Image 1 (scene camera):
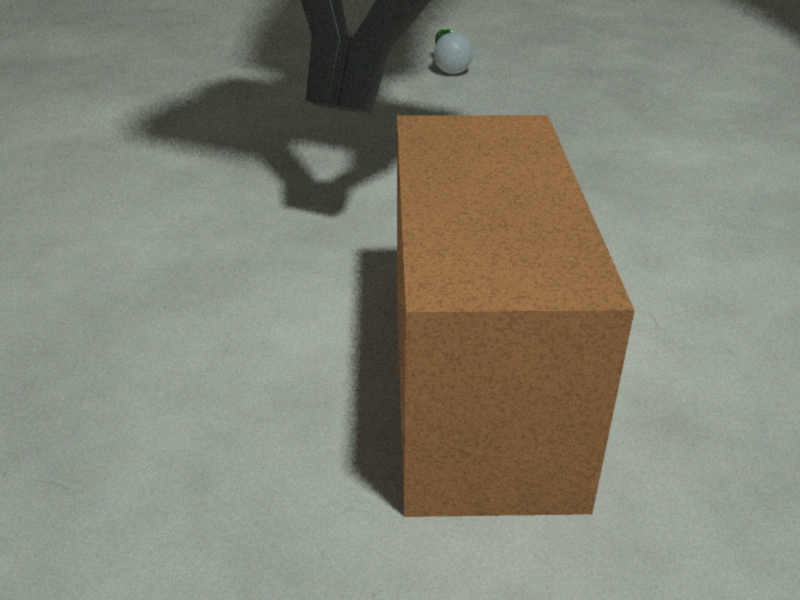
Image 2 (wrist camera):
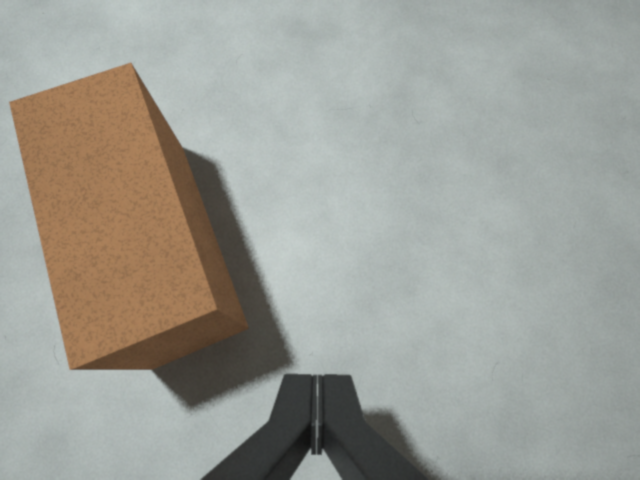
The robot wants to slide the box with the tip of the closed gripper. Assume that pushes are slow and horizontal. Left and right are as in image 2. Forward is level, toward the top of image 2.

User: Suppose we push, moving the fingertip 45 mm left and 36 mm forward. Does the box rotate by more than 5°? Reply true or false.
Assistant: false
